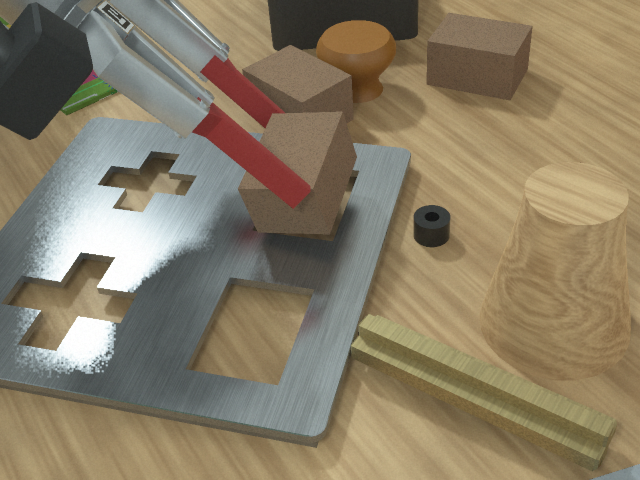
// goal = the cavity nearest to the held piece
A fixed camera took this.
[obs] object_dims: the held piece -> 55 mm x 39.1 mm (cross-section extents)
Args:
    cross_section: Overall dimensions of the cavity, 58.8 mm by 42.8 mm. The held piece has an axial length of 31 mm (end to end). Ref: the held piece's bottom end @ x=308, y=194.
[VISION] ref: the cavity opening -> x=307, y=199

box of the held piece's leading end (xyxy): [257, 157, 357, 234]
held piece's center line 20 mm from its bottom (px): x=297, y=165
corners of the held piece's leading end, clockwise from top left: x=289, y=157, x=357, y=157, x=329, y=234, x=257, y=232
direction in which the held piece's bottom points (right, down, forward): [0.26, 0.67, 0.70]
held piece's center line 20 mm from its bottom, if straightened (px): x=305, y=162
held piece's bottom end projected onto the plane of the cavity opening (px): x=310, y=209

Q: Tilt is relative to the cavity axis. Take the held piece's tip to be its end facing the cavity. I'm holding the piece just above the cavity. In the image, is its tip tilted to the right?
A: Yes

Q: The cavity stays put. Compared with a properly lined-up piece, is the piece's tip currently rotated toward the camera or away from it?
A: The tip is rotated 4° away from the camera.

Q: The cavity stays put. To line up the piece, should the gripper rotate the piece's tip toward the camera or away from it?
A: Rotate the tip 4° toward the camera.

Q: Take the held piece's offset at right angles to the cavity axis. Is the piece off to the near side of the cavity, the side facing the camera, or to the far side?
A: near

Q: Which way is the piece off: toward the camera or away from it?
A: Toward the camera, 8.5 mm.

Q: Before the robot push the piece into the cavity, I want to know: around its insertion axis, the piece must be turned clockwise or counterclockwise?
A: Counterclockwise

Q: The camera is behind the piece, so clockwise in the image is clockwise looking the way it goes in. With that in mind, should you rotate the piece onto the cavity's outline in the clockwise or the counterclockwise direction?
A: Rotate it in the counterclockwise direction.

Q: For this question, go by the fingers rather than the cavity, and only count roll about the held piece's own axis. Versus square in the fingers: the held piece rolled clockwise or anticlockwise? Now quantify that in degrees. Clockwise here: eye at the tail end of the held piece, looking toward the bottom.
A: 23 degrees clockwise

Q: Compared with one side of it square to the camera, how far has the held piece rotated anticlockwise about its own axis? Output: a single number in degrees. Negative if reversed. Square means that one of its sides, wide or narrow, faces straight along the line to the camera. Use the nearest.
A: -31
